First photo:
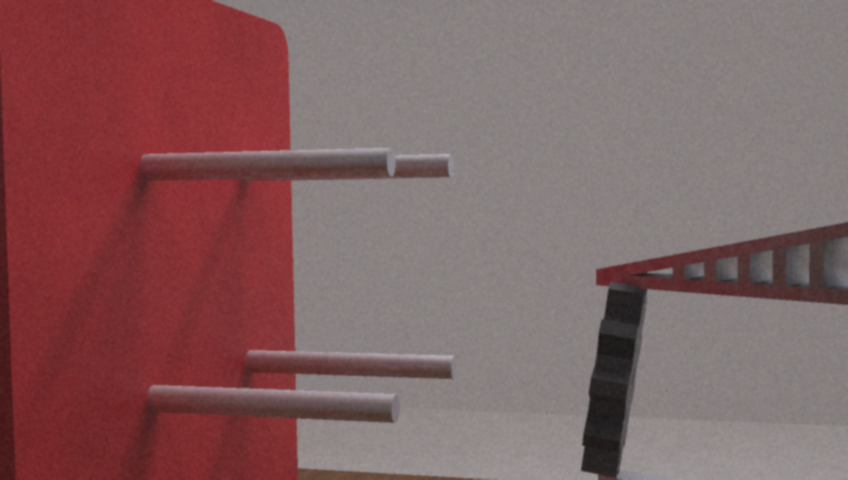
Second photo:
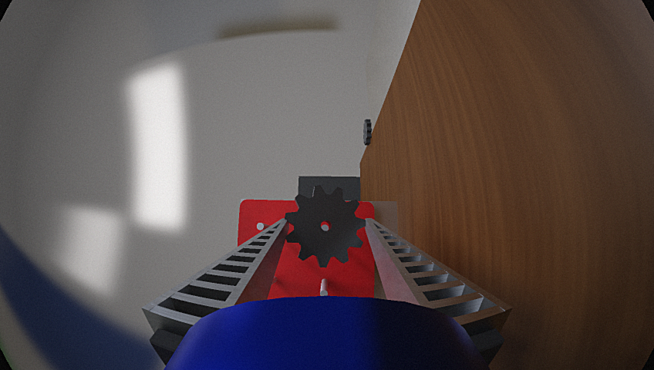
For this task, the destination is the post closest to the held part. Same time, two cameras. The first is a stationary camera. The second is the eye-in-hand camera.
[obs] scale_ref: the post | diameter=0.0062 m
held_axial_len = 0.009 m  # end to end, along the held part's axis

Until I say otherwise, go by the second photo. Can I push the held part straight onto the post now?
Not yet. Swing the held part's back end 9° to the left, pivoting on its leading end. Shift the held part 1 mm toward the top of the picture. Then push it straight on.
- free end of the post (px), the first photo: x=454, y=367
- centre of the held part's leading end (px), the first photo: x=598, y=372
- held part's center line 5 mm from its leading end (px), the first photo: x=618, y=376
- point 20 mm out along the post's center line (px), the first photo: x=528, y=369
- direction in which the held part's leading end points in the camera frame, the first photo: [-0.96, -0.15, 0.24]
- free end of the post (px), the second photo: x=324, y=228
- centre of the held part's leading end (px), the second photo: x=324, y=226
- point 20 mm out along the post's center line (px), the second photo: x=324, y=226
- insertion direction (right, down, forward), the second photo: [0.00, 0.25, 0.97]
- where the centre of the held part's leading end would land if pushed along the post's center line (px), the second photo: x=324, y=229
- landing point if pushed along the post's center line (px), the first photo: x=453, y=368
